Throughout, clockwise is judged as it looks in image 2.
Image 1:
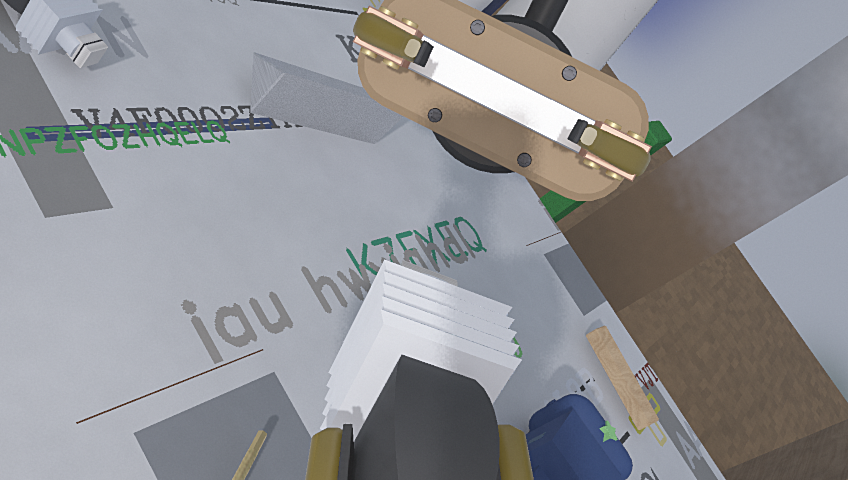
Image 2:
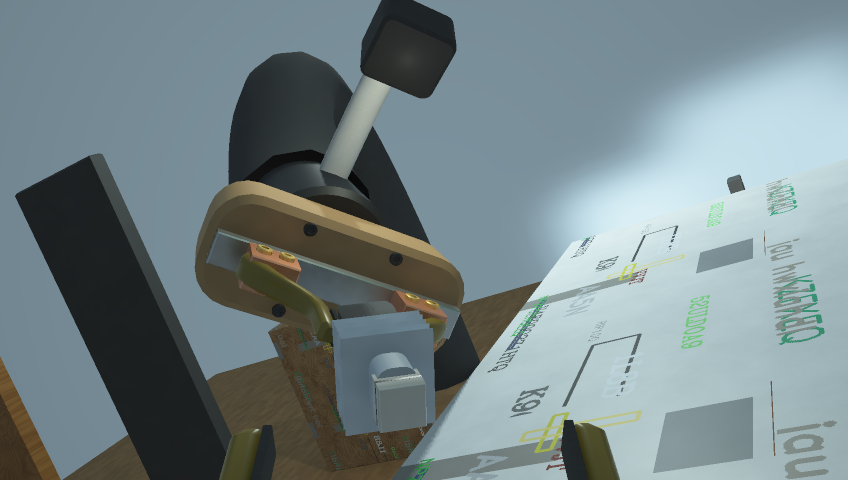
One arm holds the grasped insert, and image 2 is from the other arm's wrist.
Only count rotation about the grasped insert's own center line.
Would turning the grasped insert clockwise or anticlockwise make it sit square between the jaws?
clockwise

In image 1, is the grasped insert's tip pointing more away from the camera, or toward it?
away
